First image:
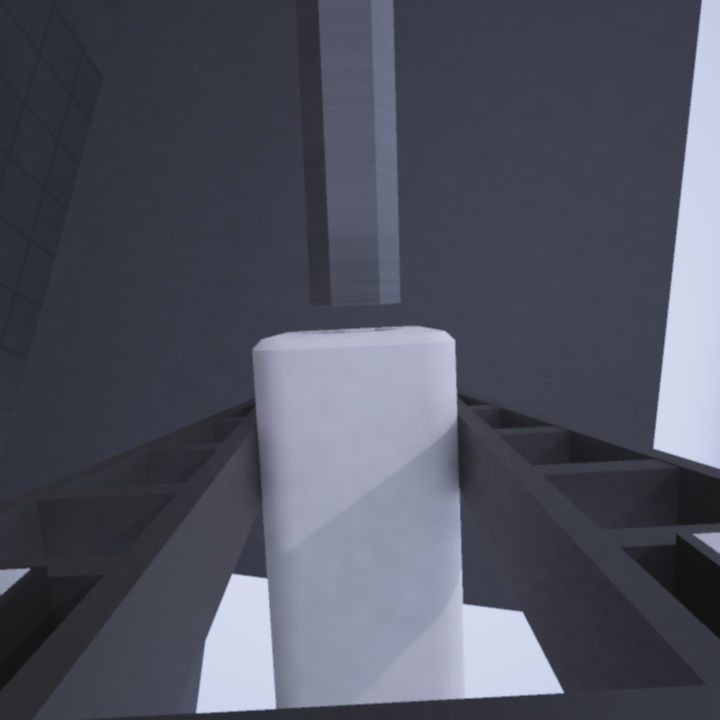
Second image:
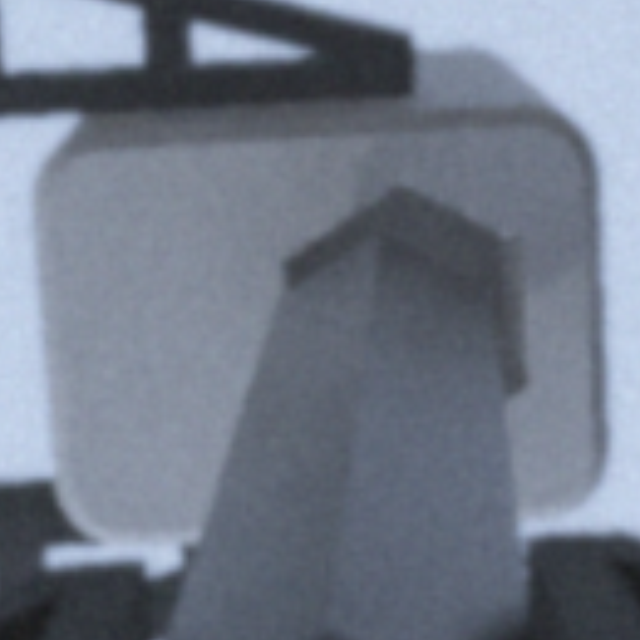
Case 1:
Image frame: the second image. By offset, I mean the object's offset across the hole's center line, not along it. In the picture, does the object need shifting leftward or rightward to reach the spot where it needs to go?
It needs shifting rightward.

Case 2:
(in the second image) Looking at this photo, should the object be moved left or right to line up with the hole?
It should be moved right.

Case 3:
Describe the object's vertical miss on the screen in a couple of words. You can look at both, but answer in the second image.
Too far down

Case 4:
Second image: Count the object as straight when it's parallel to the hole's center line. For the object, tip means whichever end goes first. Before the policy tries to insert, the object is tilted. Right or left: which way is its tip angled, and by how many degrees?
Right, 3.1 degrees
